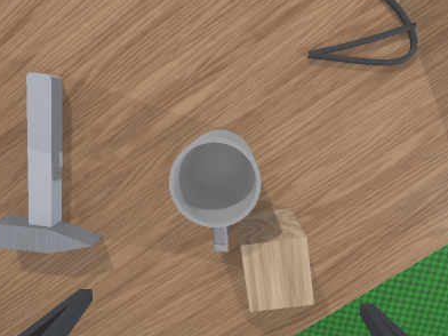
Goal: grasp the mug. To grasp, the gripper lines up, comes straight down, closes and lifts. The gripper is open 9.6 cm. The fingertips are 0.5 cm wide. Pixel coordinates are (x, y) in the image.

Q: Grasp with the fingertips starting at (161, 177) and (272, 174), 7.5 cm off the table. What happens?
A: It's held firmly, and lifts cleanly.
